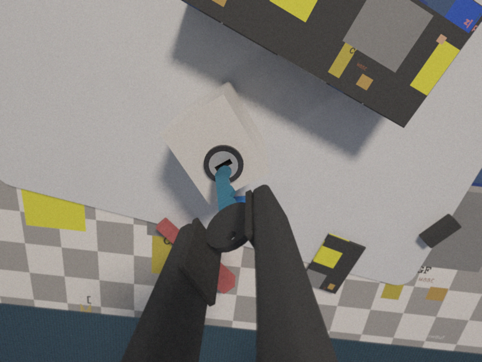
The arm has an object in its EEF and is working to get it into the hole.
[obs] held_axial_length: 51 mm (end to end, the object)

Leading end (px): (222, 168)
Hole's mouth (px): (223, 165)
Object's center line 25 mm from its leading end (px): (227, 200)
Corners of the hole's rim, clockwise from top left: (214, 167), (229, 158), (232, 163), (217, 171)
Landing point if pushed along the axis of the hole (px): (223, 165)
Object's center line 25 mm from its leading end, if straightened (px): (218, 190)
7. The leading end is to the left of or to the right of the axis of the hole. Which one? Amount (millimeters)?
0.0 mm
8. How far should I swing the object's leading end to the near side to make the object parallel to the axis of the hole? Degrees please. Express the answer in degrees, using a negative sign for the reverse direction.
-10
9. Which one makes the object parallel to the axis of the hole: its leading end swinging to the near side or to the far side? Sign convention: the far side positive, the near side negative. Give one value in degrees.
10
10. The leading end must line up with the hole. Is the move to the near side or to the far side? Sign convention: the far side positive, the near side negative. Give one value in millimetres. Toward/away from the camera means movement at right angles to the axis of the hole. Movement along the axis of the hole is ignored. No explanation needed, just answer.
0.1
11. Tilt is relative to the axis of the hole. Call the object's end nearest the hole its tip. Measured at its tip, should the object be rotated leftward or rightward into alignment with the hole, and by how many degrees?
Rightward, 10°
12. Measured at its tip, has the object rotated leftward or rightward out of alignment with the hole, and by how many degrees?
Leftward, 10°
